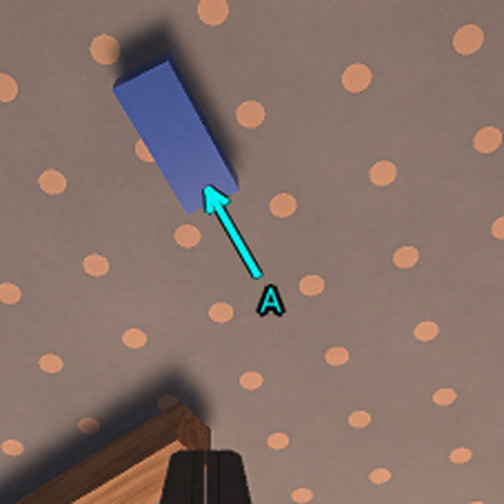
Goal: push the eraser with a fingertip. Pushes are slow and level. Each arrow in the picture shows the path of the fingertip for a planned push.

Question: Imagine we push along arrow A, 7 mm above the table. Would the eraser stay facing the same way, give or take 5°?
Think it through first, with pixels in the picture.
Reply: The push goes from (257, 274) to (208, 190).
In the picture, it goes mostly up.
The center of mass is at (178, 135).
The push's line passes through the center of mass.
Pushing up, through the center of mass, slides it with almost no turn.
Answer: Yes.
